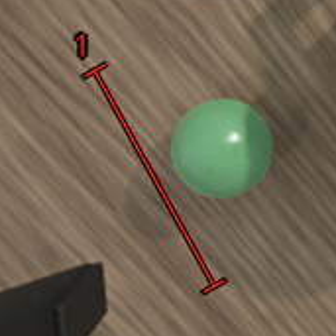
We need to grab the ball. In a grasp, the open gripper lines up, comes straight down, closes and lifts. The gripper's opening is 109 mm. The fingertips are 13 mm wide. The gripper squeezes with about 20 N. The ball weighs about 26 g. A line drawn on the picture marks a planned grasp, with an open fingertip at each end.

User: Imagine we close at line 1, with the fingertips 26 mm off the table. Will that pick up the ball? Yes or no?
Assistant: No
